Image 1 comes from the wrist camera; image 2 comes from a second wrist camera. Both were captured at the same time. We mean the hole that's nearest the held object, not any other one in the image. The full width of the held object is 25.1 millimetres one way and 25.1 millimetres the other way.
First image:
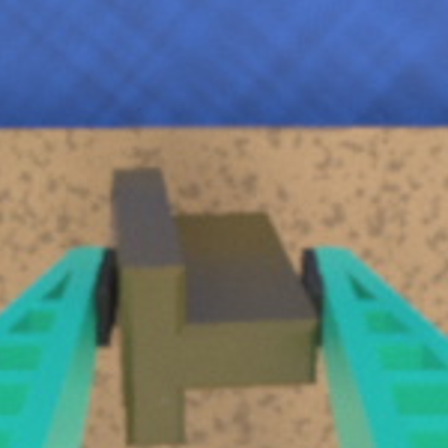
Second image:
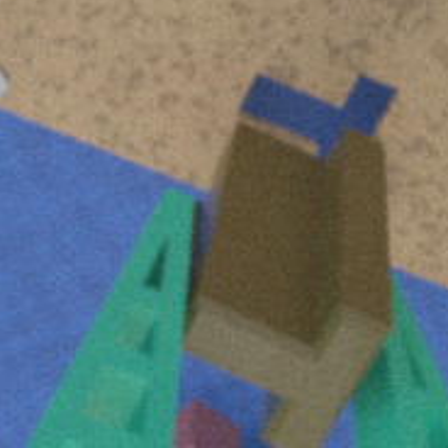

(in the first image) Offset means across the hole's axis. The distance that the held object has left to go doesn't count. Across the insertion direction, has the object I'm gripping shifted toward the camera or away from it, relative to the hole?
It has shifted toward the camera.

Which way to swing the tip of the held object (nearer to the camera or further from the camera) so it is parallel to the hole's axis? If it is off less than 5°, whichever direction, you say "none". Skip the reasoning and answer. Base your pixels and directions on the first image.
none

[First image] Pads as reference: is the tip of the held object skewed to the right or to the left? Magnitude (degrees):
Left, 6°

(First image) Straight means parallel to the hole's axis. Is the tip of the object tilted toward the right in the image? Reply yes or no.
no

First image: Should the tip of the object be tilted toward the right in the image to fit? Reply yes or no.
yes

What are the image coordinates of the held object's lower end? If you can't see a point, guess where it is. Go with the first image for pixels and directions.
(190,238)

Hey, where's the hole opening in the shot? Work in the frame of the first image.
(186,259)

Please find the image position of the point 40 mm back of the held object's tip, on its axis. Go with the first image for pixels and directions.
(215,335)

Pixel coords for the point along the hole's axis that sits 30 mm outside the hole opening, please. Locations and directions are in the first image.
(186,328)

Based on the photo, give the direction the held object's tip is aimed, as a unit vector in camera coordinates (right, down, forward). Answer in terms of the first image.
[-0.10, -0.37, 0.92]

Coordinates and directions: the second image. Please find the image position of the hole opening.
(308,119)

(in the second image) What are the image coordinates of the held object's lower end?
(291,165)

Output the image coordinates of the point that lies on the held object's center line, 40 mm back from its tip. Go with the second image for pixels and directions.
(271,323)

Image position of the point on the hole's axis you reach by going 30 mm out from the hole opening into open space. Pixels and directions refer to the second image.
(312,222)

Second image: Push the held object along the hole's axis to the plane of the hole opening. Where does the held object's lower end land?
(291,144)

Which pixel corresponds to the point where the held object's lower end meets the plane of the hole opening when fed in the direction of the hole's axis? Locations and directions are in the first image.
(190,225)
